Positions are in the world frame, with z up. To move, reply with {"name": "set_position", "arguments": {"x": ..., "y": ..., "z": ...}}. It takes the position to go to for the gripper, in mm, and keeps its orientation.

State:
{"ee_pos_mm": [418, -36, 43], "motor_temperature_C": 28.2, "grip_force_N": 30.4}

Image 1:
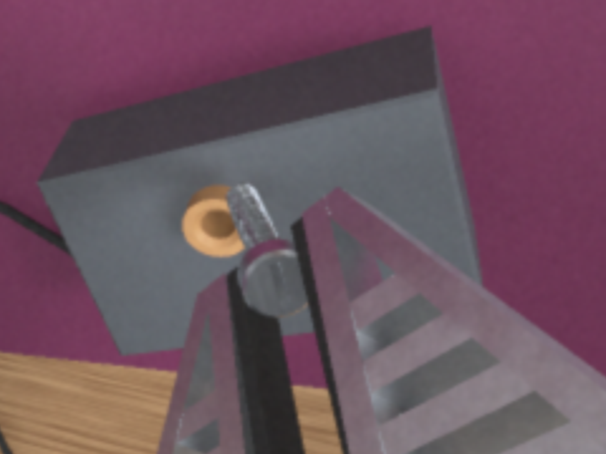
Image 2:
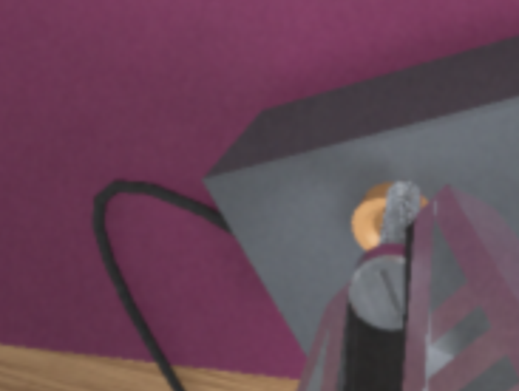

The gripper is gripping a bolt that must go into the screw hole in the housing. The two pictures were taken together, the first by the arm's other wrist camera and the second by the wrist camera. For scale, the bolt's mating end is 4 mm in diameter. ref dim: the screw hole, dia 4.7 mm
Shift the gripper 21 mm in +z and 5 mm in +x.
{"name": "set_position", "arguments": {"x": 423, "y": -36, "z": 64}}
